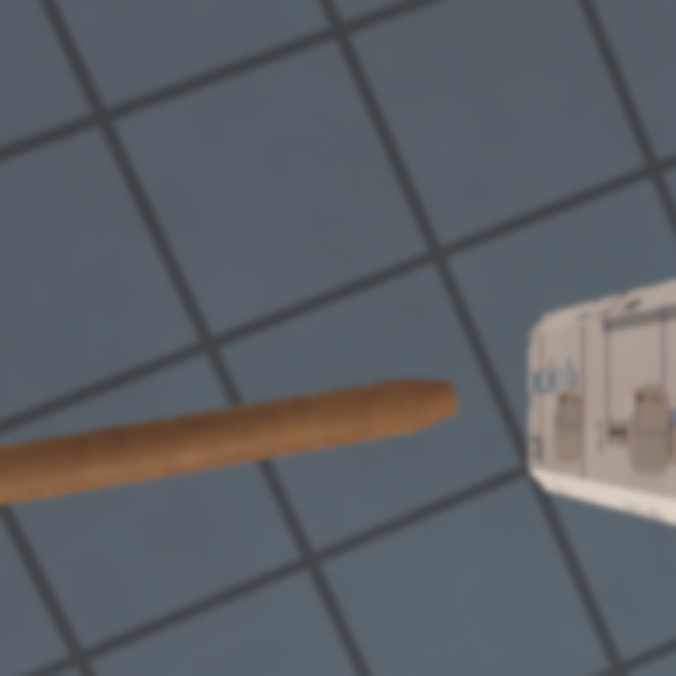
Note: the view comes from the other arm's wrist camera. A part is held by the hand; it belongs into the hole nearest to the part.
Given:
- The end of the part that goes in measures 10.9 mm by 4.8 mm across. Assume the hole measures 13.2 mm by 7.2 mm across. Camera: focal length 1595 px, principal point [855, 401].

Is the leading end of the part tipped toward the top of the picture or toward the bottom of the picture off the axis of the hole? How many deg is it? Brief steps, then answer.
Leading end at [453, 397]
30 mm back along its center line: [102, 458]
If it were straight, that would be at [94, 397]
The difference has a component of 61.2 px toward the bottom of the picture
At about 11.64 px/mm, that's 61.2 / 11.64 = 5.3 mm
Its tail end leans asin(5.3 / 30) = 10° that way, so its leading end points toward the top of the picture
Final answer: 10 deg up
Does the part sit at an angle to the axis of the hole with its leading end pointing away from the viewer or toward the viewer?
toward
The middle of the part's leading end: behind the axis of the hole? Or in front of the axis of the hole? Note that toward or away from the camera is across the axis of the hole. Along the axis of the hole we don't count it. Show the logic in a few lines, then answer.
Leading end at [453, 397], hole at [566, 424]
Gap along the axis ≈ 9.7 mm
Pushed straight in, it lands at [558, 397]
Its miss has a component of 8.2 px away from the viewer
Scale that way ≈ 2.15 px/mm
Offset = 8.2 / 2.15 = 3.8 mm
Final answer: behind
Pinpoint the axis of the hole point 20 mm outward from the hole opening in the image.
[339, 426]
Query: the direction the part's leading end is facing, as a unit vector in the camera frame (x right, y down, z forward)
[0.94, -0.18, 0.31]
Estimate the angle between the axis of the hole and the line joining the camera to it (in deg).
78
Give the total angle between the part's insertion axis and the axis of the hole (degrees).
11
